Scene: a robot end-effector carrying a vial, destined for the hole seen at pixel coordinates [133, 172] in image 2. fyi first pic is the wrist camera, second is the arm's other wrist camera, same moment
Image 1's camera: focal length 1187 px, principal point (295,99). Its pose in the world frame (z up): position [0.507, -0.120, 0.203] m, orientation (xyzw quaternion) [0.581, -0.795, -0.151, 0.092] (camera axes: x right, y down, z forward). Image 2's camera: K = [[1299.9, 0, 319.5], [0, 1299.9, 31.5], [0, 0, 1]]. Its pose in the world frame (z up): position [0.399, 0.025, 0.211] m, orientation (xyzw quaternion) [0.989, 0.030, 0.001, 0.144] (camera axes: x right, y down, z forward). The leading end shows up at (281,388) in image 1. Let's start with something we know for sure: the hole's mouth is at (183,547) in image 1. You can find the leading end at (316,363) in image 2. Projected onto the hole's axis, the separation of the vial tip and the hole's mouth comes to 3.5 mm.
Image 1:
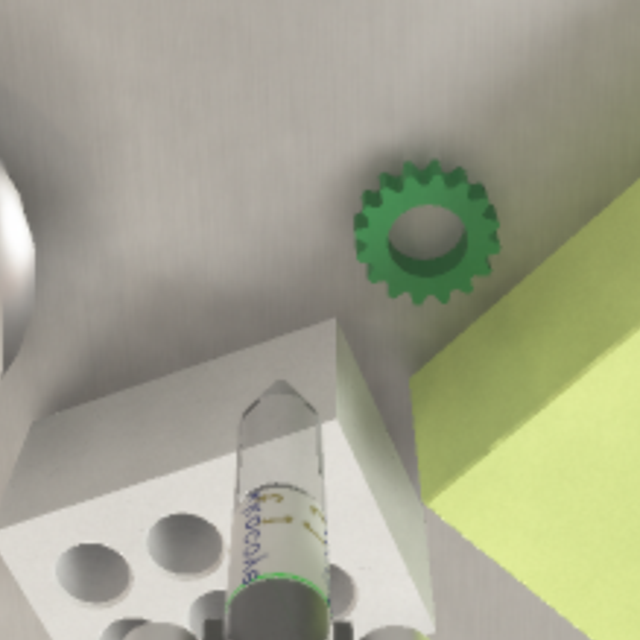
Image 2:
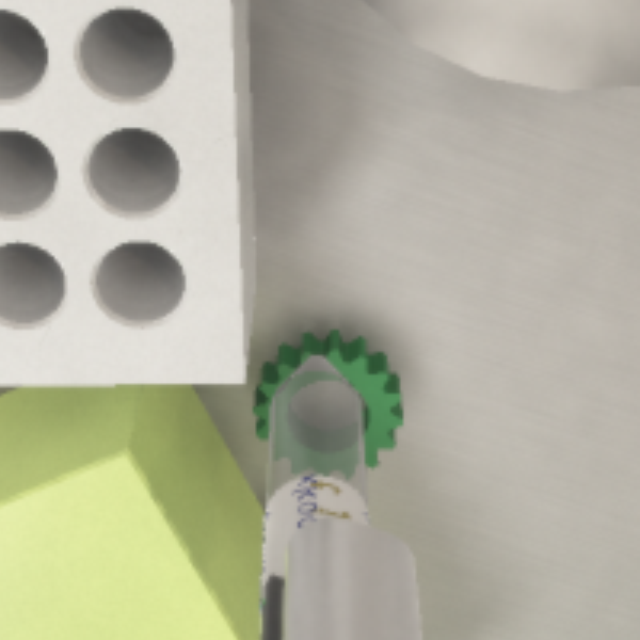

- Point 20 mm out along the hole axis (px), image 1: (169,633)
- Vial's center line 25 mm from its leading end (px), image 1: (279,483)
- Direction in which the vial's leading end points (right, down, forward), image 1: [0.00, -0.32, 0.95]
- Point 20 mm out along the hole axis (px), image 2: (111,231)
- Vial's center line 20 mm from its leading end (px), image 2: (316,446)
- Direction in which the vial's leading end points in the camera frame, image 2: [0.00, -0.32, 0.95]
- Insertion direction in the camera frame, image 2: [0.01, -0.28, 0.96]
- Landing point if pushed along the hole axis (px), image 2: (316,351)
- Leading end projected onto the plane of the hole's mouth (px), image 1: (282,376)
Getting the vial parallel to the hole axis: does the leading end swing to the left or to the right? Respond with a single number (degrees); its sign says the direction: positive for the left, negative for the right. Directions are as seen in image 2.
-1
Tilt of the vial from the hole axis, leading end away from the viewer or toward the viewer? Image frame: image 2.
Toward
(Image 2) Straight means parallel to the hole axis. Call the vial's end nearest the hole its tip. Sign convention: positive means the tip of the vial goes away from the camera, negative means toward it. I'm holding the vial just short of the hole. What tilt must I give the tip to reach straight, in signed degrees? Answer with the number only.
2
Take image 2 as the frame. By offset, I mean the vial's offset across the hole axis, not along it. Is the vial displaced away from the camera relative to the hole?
Yes
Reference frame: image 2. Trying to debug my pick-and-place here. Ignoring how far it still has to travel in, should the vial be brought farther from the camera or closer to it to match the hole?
Closer
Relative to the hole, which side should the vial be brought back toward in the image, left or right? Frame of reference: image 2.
Left
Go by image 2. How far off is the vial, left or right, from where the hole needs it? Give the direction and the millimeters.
31.6 mm right
